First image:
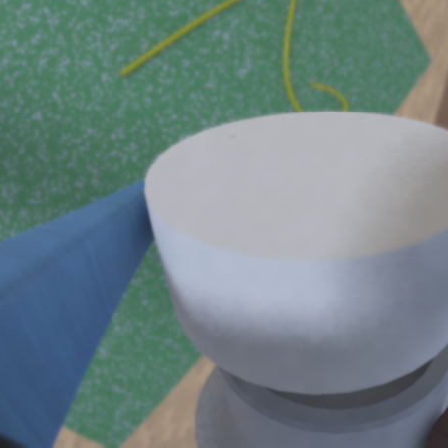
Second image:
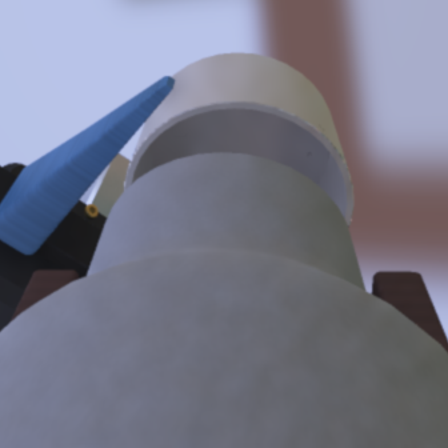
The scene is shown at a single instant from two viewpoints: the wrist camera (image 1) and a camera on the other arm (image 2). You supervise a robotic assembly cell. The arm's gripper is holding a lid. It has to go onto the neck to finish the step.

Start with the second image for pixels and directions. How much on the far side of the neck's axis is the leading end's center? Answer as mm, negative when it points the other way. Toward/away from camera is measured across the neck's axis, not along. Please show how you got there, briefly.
The second image: leading end at (237, 203), neck at (226, 252)
The first image: leading end at (321, 276), neck at (337, 328)
Let g be the gap along the axis, d the offset away from the second image's camera, and s the offset to the right in the second image
s ≈ 2.4 mm
In the second image it looks 10.7 mm out along the axis: 0.76 g - 0.65 d + 0.01 s = 10.7
In the first image it looks -3.2 mm across the axis (right is positive): -0.61 d - 0.8 s = -3.2
Solving: g = 15.8 mm, d = 2.1 mm
Final answer: +2.1
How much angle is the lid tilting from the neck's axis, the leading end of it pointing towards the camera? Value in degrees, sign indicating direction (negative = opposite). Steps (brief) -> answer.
Leading end at (237, 203)
20 mm back along its center line: (238, 151)
If it were straight, that would be at (238, 150)
The difference has a component of 1.3 px farther from the camera
At about 2.8 px/mm, that's 1.3 / 2.8 = 0.5 mm
Its tail end leans asin(0.5 / 20) = 1° that way, so its leading end points closer to the camera
Final answer: +1
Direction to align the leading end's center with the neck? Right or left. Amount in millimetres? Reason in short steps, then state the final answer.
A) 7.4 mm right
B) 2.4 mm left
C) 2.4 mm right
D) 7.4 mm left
Leading end at (237, 203), neck at (226, 252)
Gap along the axis ≈ 15.8 mm
Pushed straight on, it lands at (237, 260)
Its miss has a component of 10.7 px right
Scale that way ≈ 4.54 px/mm
Offset = 10.7 / 4.54 = 2.4 mm
Final answer: B
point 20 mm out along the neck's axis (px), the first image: (337, 259)
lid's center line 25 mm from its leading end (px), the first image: (317, 164)
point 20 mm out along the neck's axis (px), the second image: (229, 183)
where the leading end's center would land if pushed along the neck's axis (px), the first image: (322, 329)
